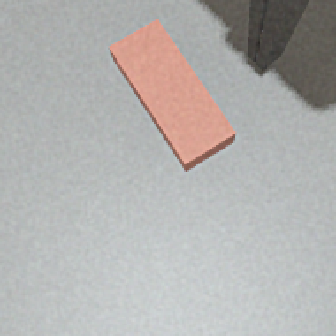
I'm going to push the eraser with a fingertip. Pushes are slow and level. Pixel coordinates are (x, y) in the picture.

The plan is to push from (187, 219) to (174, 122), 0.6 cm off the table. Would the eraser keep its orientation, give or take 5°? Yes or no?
Yes

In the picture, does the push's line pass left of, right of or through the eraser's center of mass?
Through it

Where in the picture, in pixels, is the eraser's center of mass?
(171, 94)
